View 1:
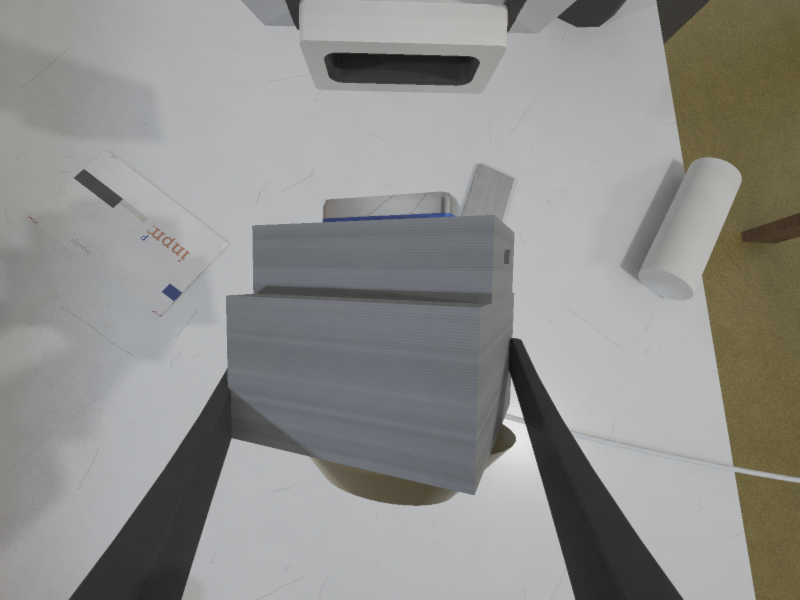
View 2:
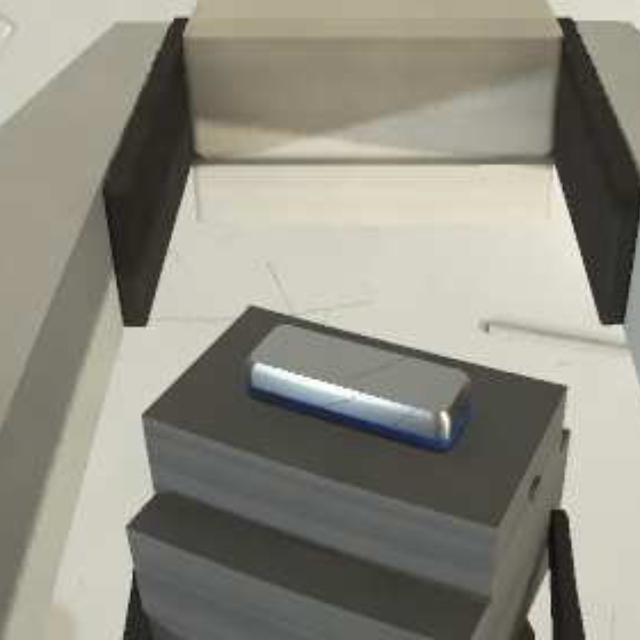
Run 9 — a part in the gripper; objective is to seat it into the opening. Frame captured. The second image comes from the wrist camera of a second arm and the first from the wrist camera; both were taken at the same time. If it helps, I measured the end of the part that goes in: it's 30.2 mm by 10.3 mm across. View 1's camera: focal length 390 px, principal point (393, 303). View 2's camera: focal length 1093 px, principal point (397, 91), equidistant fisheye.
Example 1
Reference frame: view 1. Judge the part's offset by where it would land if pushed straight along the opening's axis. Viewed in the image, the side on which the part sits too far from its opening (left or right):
Left
